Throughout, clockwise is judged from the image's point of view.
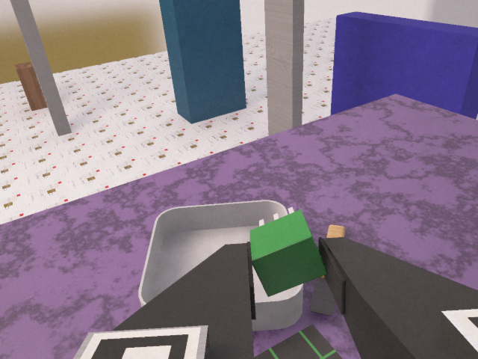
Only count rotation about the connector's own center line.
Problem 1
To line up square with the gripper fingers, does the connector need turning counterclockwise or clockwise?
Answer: clockwise
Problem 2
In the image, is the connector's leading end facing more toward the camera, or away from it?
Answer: away
